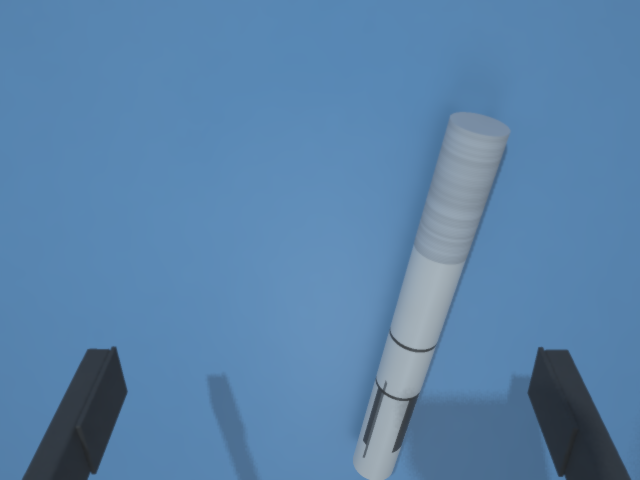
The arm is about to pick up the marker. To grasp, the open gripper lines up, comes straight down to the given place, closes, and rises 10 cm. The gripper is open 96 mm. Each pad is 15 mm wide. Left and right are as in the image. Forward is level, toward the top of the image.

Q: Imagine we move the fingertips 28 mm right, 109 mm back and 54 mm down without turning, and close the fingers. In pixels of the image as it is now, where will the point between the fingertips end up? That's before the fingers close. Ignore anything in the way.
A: [395, 472]

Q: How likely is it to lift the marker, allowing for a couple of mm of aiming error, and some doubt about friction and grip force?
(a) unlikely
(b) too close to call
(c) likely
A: a
